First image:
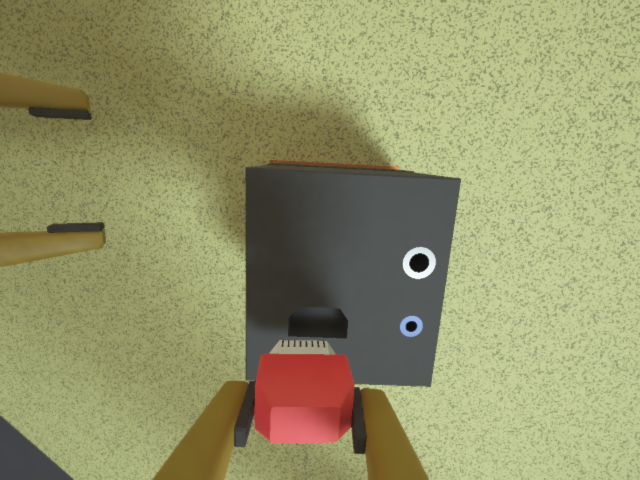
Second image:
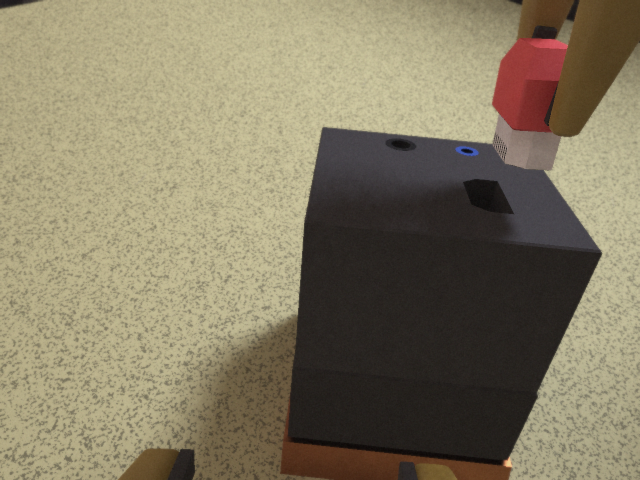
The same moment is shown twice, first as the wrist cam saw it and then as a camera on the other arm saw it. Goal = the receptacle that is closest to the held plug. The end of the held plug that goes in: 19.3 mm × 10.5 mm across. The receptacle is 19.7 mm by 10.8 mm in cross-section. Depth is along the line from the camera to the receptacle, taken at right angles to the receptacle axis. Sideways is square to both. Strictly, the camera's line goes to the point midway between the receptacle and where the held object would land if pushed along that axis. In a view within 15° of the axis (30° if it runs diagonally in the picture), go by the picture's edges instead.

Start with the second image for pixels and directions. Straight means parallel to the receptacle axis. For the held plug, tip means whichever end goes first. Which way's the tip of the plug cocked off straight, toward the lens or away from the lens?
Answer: Toward
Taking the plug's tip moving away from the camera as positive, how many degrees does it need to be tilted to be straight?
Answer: 2°
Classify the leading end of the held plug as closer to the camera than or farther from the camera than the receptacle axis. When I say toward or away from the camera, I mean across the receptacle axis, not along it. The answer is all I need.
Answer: Closer
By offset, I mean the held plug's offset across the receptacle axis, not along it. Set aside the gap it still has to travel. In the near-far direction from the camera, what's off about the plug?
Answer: It's too near the camera.
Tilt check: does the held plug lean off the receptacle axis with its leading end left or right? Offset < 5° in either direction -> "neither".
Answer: neither
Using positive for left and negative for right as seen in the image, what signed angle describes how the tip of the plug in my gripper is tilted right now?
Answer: -3°
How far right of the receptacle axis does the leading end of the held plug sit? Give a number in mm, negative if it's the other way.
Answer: 5.0
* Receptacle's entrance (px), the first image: [318, 322]
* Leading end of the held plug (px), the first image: [302, 356]
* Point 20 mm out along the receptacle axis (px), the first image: [319, 357]
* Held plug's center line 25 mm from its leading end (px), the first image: [304, 417]
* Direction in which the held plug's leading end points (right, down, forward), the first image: [-0.07, -0.19, 0.98]
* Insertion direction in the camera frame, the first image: [-0.02, -0.23, 0.97]
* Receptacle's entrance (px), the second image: [486, 194]
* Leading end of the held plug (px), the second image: [518, 155]
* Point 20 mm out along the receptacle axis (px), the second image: [506, 126]
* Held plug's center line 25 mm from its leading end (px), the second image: [543, 53]
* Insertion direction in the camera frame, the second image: [-0.08, 0.83, 0.55]
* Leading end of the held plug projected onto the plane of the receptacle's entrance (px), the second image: [503, 203]
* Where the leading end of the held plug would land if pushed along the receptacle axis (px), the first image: [304, 332]
